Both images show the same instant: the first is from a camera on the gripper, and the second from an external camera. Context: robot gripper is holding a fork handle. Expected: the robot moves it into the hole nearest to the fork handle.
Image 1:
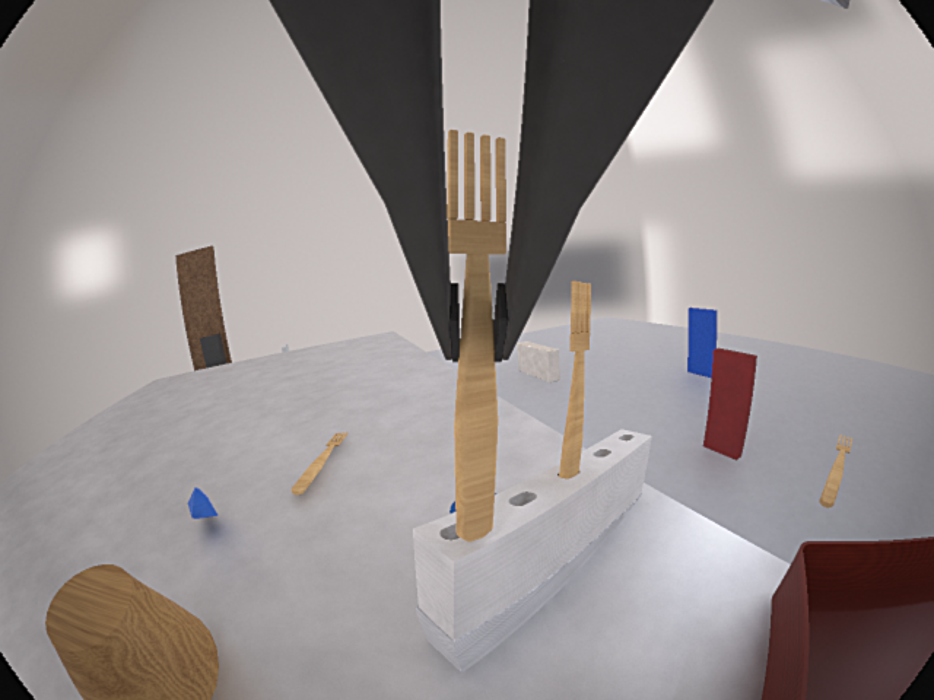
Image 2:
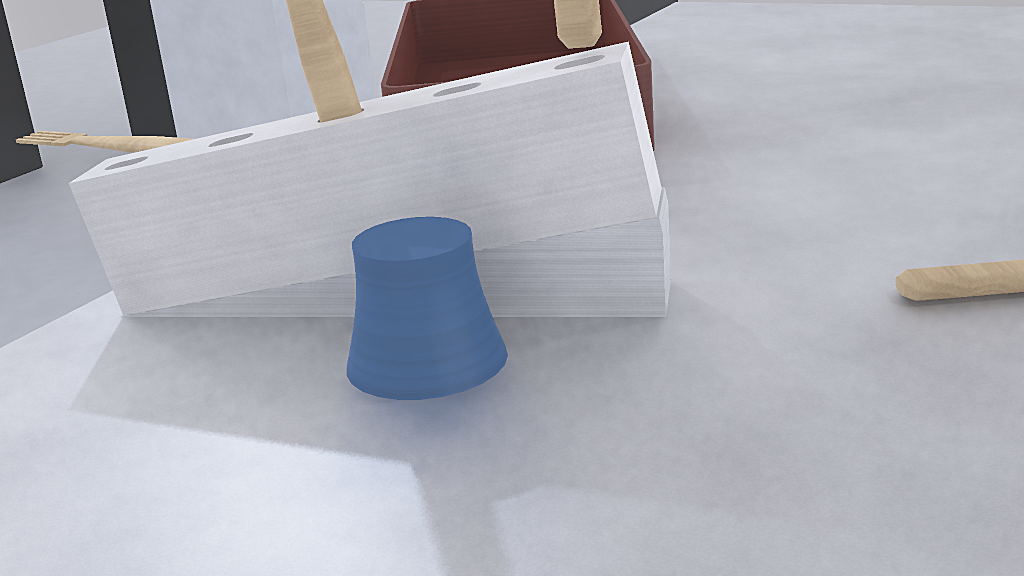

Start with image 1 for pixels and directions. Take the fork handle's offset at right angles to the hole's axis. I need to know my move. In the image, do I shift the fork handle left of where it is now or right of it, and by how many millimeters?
Left of it, 7 mm
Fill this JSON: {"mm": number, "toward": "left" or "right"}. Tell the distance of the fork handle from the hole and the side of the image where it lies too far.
{"mm": 7, "toward": "right"}
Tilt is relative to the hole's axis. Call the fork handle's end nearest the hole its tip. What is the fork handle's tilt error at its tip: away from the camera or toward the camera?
The tip is off by 9° away from the camera.
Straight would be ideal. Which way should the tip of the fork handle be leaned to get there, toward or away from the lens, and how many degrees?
Toward the lens, 9°
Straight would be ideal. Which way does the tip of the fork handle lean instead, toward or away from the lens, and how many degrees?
Away from the lens, 9°
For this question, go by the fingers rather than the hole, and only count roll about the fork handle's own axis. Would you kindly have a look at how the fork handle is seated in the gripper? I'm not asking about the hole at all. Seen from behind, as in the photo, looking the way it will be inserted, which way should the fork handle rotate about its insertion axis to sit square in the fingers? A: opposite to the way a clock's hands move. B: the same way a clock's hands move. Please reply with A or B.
B
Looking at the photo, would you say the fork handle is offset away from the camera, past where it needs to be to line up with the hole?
No
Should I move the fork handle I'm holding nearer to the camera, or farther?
I should move it farther.
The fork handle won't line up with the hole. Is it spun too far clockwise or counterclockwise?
It's spun 16° too far clockwise.
